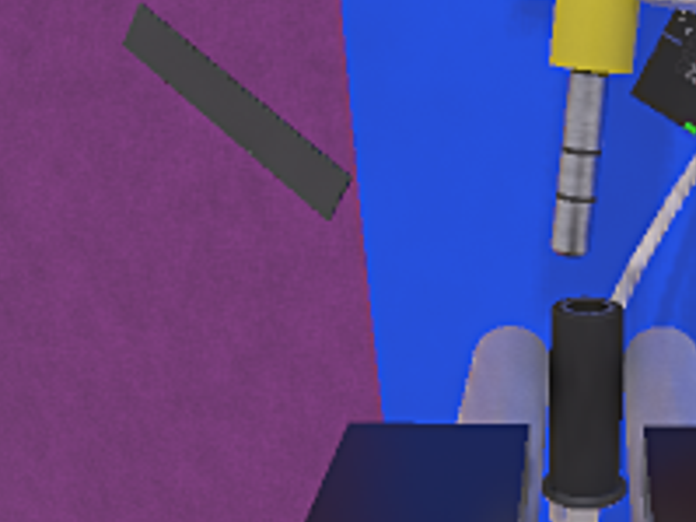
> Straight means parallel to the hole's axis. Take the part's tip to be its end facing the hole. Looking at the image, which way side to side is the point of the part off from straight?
Left
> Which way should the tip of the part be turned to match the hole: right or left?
Right
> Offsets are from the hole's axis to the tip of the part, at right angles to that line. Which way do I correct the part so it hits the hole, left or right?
right
